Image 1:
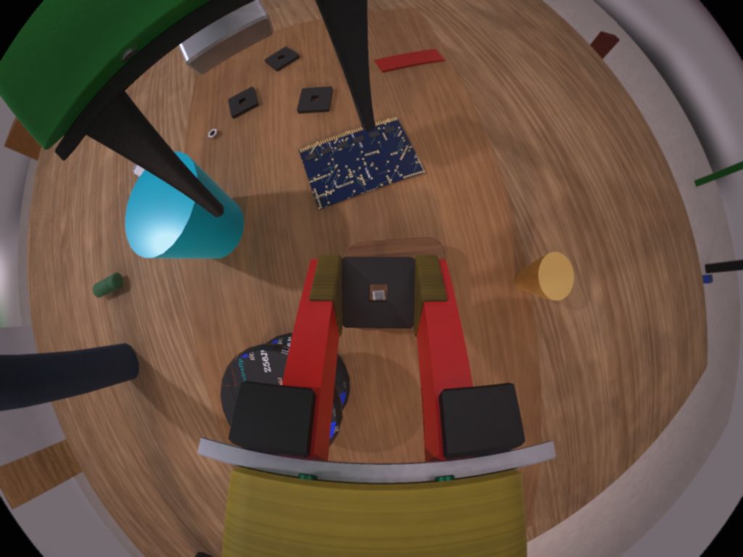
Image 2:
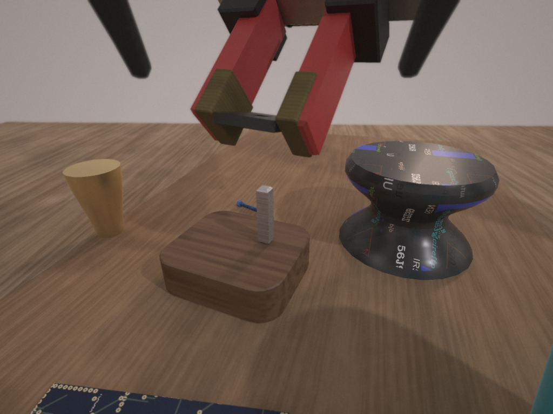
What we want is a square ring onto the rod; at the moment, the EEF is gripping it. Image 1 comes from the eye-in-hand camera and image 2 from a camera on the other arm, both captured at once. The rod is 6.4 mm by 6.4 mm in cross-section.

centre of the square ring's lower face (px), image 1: (378, 291)
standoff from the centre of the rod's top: 31 mm
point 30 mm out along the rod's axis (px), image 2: (262, 126)

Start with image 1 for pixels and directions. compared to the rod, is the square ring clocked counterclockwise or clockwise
clockwise
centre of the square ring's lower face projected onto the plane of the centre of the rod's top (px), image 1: (378, 291)
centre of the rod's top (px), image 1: (378, 296)
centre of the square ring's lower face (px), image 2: (260, 126)
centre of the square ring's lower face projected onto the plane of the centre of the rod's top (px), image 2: (262, 189)
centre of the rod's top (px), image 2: (264, 187)

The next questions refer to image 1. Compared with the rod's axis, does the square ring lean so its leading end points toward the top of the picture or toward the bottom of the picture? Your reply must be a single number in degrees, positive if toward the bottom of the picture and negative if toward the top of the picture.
-10

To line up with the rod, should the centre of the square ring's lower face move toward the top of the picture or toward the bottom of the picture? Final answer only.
down

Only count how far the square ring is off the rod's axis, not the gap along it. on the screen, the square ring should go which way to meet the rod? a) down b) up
a
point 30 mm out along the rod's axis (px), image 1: (379, 297)
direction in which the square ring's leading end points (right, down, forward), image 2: [-0.10, 0.94, 0.33]
